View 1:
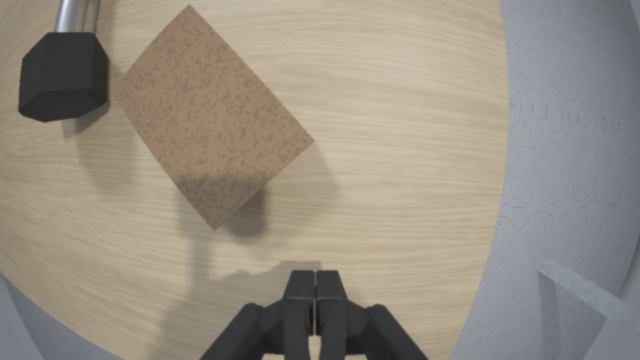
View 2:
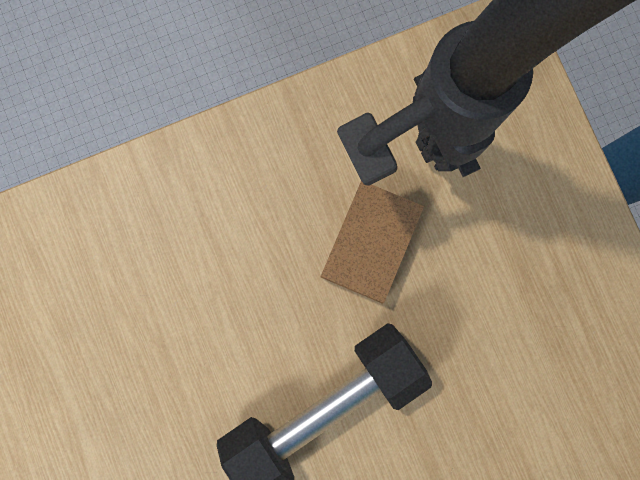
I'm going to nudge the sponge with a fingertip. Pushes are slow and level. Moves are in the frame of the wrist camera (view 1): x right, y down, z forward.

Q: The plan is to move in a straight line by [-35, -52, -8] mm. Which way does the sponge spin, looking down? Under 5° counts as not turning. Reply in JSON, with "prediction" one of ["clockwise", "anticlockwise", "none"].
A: {"prediction": "none"}
